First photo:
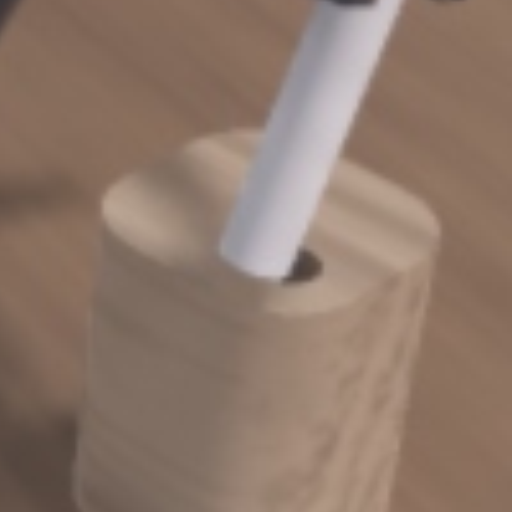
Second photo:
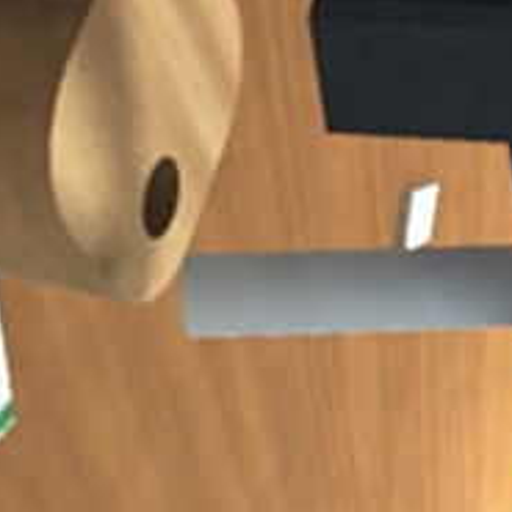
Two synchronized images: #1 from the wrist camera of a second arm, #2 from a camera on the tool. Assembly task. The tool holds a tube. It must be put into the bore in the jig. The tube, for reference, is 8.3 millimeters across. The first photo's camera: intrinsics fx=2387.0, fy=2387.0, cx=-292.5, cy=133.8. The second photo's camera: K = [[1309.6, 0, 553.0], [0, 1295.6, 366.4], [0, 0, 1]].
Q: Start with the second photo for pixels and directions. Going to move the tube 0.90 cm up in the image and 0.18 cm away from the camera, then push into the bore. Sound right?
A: No. Swing the tube's rear end 13° down in the image and 10° toward the camera, pivoting on its tip. Then make that move, and guide it straight in.
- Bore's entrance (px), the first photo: (285, 263)
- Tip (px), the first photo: (253, 259)
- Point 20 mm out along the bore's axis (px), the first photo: (308, 118)
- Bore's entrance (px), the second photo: (161, 198)
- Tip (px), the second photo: (189, 295)
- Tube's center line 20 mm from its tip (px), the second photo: (395, 289)
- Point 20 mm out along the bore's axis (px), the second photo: (355, 236)
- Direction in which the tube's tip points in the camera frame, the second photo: [-1.00, 0.04, -0.07]
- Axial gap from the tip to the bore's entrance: 0.54 cm
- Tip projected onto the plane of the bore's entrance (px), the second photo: (137, 284)
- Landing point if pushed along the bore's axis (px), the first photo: (247, 297)

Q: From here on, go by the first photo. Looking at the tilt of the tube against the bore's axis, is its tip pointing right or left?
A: Left

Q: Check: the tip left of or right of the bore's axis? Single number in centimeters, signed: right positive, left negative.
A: -0.37
